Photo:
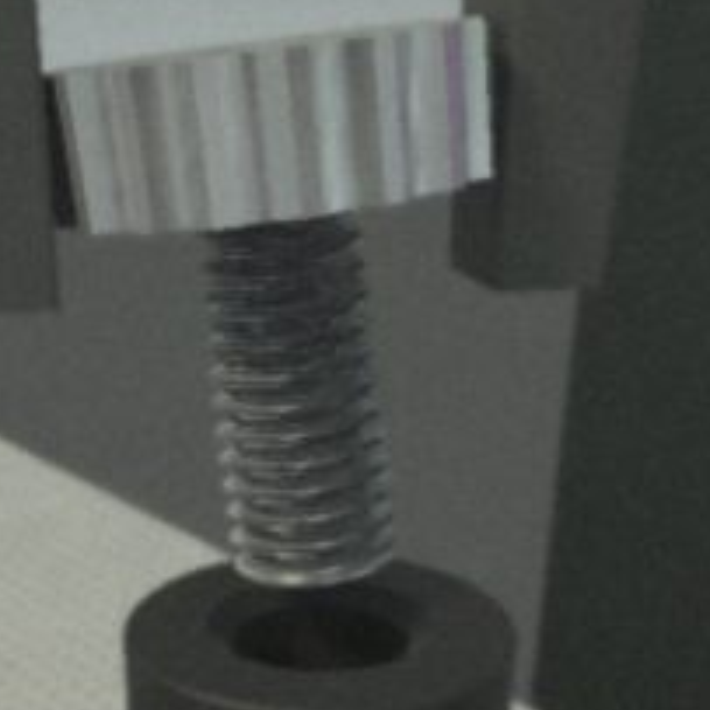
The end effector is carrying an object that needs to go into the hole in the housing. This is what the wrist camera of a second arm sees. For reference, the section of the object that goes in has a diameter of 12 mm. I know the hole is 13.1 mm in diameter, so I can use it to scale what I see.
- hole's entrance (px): (319, 621)
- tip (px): (316, 560)
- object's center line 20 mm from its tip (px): (283, 274)
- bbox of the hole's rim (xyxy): [228, 586, 411, 661]
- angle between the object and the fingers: 6 degrees
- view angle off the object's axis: 70 degrees
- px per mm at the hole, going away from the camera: 5.7
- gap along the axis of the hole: 3.5 mm
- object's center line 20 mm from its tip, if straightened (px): (320, 273)
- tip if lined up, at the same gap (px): (320, 576)
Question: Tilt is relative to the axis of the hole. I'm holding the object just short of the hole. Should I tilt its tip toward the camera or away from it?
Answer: Away from the camera.
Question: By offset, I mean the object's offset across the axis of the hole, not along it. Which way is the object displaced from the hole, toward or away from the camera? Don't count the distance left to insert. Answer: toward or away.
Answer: away
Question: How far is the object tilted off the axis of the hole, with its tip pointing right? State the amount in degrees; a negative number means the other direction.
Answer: 7
